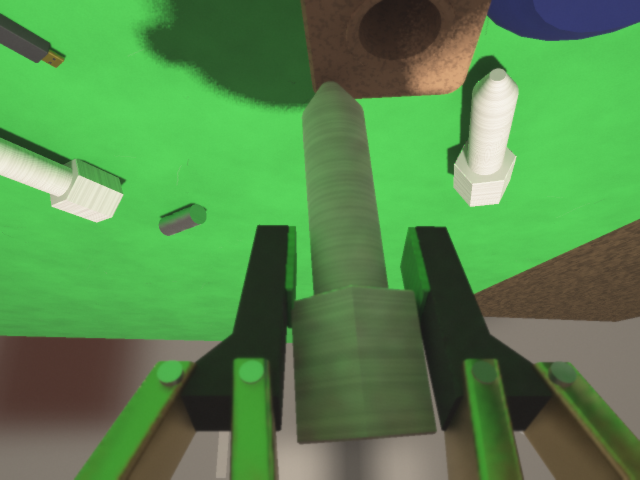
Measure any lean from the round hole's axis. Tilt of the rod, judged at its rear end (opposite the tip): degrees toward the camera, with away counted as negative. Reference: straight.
3°
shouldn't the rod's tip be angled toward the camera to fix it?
yes
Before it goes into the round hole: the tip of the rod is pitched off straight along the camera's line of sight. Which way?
Away from the lens
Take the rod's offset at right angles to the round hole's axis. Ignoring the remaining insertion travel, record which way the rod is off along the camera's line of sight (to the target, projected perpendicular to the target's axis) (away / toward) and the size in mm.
Away, 19 mm
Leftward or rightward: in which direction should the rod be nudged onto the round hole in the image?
Rightward
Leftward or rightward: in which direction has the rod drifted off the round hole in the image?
Leftward
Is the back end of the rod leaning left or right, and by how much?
Right, 4°
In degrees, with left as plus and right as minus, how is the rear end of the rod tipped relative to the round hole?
-4°
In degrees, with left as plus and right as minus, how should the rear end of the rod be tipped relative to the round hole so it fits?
+4°
